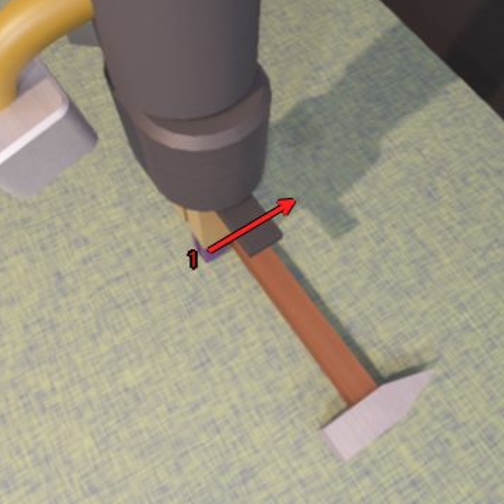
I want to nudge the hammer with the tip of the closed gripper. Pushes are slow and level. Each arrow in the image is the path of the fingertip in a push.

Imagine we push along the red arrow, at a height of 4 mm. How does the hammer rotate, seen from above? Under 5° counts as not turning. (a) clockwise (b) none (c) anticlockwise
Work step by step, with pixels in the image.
The push goes from (210, 250) to (291, 201).
In the image, it goes mostly right.
The center of mass is at (359, 396).
The push's line passes above the center of mass.
Pushing right, above the center of mass, turns it clockwise.
Answer: a
